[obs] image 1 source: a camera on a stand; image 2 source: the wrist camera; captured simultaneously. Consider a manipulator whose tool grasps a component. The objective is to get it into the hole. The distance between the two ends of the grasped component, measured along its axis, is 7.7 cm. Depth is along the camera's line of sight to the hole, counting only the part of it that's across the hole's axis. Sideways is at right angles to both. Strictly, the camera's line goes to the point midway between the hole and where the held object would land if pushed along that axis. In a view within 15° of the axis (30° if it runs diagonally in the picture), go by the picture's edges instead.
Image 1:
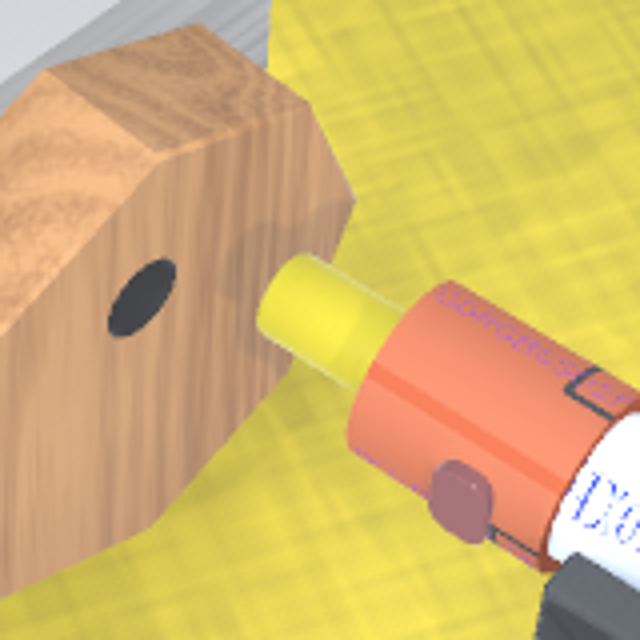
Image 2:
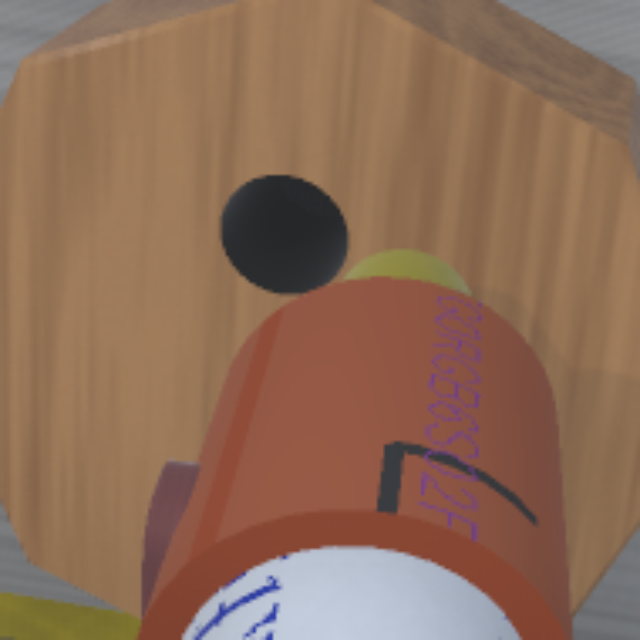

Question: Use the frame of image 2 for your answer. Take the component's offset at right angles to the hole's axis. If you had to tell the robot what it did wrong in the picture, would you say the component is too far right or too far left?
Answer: I'd say it's too far right.

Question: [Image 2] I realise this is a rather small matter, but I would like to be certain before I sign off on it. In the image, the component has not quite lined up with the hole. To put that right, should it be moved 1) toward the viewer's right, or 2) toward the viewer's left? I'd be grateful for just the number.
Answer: 2

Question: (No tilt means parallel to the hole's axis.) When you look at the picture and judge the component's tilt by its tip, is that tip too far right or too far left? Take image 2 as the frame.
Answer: The tip is too far left.

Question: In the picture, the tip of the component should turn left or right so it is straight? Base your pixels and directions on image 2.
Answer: right

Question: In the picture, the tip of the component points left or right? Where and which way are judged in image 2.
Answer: left
